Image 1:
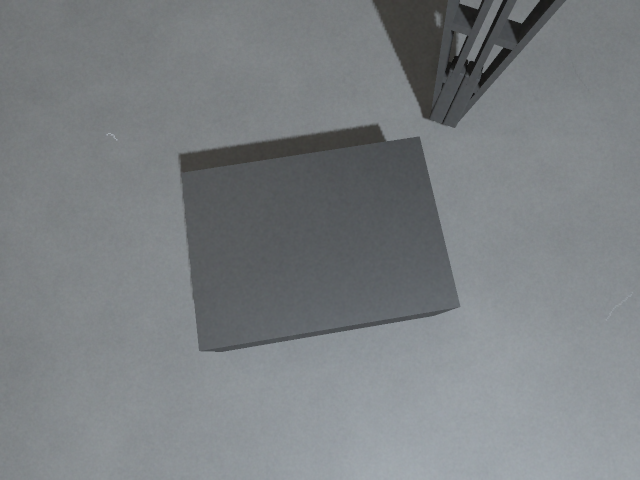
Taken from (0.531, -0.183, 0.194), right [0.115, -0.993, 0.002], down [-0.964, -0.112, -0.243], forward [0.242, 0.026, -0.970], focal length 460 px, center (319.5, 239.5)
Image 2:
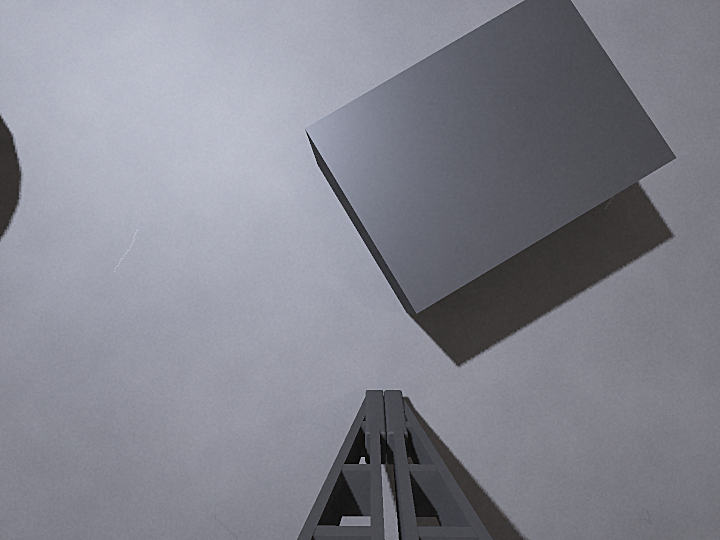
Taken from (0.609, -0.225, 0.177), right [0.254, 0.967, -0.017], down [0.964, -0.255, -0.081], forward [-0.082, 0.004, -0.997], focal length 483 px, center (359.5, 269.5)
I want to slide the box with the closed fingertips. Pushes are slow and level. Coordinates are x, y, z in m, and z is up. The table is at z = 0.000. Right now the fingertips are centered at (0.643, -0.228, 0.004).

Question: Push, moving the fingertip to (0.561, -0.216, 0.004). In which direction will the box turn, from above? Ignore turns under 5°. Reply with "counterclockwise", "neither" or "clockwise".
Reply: clockwise

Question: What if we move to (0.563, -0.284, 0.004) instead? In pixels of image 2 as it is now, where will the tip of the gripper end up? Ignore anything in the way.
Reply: (178, 227)
